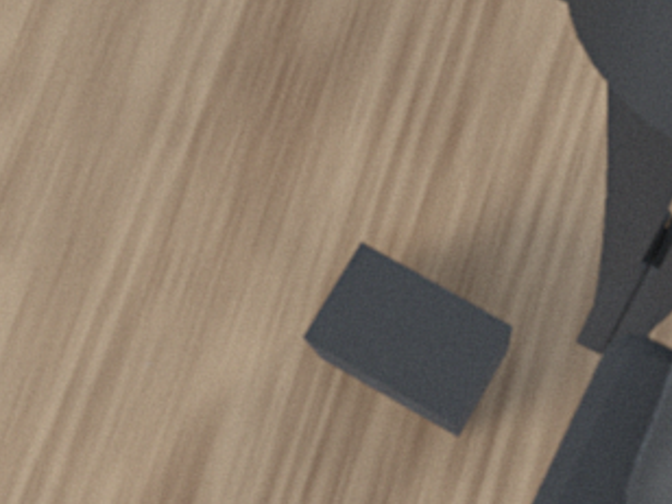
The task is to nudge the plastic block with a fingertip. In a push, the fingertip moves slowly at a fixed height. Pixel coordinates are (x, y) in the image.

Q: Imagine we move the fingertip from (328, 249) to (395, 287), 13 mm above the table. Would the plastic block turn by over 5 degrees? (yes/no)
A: yes
